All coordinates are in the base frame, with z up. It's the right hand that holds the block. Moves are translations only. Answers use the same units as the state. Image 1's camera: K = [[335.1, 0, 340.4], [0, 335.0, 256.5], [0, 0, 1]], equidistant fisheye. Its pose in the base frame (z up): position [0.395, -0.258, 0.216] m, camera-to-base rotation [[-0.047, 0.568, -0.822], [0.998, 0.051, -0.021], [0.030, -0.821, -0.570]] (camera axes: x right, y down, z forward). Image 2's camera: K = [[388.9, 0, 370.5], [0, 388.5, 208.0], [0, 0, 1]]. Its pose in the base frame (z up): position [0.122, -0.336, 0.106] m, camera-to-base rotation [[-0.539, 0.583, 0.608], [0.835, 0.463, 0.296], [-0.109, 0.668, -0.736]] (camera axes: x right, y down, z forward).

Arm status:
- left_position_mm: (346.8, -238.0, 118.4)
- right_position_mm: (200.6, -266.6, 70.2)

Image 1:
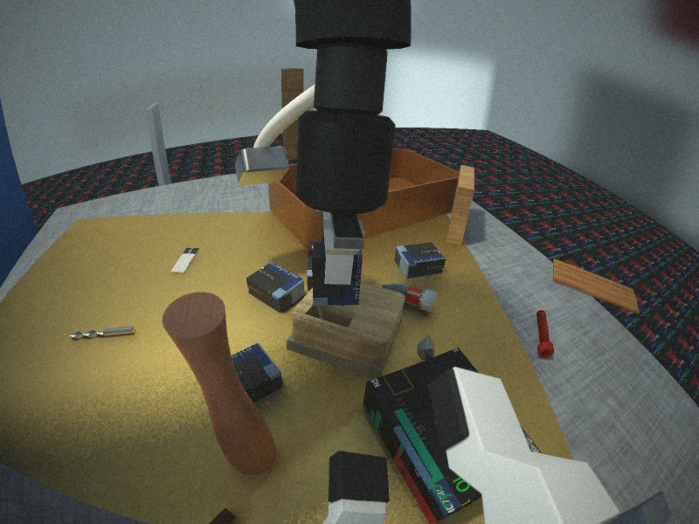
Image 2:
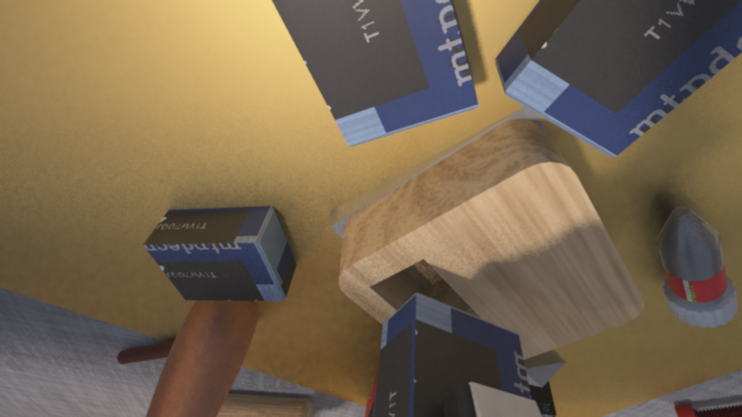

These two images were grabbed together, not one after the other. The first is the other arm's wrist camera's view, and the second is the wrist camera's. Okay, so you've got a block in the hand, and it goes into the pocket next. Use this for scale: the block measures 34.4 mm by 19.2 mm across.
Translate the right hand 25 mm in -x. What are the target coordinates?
(175.6, -266.6, 70.2)
